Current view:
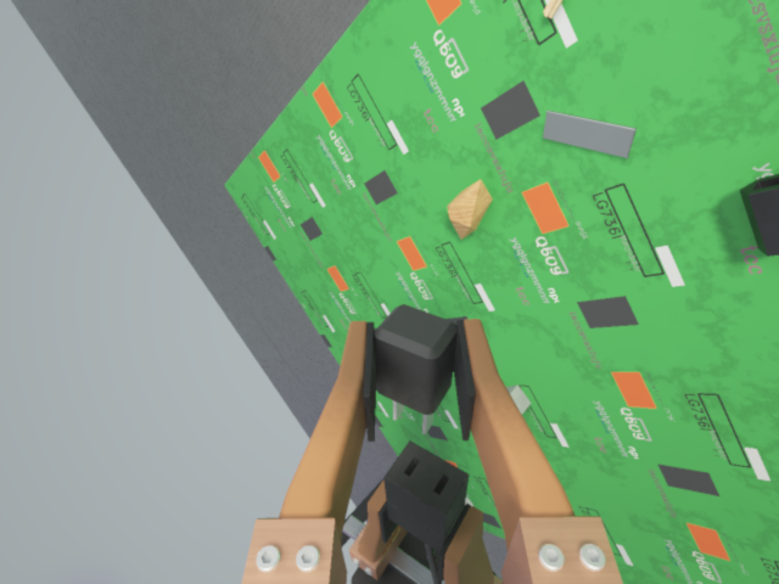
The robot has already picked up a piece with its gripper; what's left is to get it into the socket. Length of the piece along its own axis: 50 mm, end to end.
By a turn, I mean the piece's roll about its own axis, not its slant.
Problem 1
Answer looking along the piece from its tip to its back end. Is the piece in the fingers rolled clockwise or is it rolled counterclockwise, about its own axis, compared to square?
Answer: counterclockwise
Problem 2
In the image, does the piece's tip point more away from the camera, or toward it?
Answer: away
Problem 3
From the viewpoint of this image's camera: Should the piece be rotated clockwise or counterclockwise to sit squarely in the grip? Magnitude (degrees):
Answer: 30° counterclockwise
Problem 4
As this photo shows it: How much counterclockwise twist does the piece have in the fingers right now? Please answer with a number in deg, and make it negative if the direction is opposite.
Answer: -30
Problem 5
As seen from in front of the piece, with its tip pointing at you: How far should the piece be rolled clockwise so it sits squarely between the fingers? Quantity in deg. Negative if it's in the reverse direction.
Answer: +30
